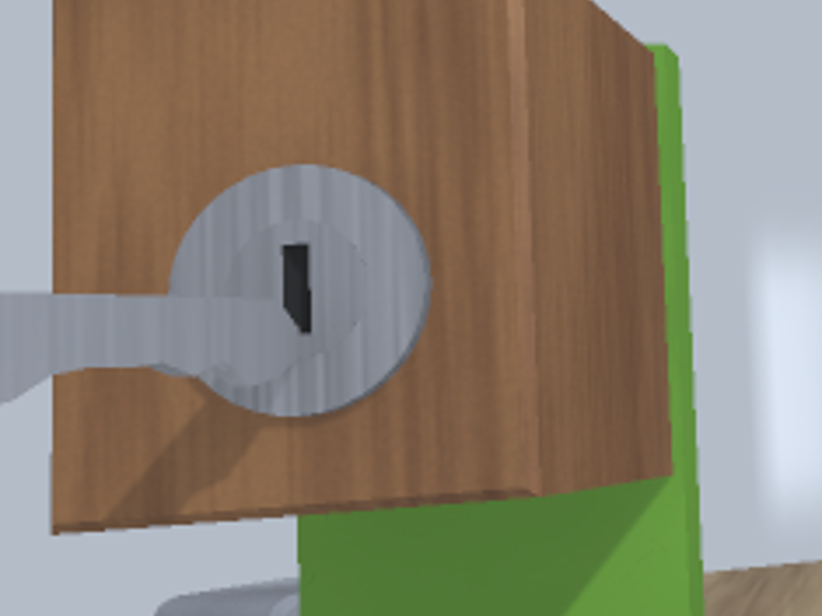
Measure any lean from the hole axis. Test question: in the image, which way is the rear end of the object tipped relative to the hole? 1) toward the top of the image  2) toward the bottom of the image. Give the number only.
2
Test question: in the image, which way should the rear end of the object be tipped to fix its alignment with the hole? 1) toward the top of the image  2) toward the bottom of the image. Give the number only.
1
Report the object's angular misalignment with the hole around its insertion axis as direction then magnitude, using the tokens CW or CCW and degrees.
CW 4.3
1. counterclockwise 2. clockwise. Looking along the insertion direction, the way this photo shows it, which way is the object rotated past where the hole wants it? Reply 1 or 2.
2
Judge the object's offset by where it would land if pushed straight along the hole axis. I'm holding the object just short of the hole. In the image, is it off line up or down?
down
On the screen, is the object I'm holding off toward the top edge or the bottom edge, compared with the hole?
bottom
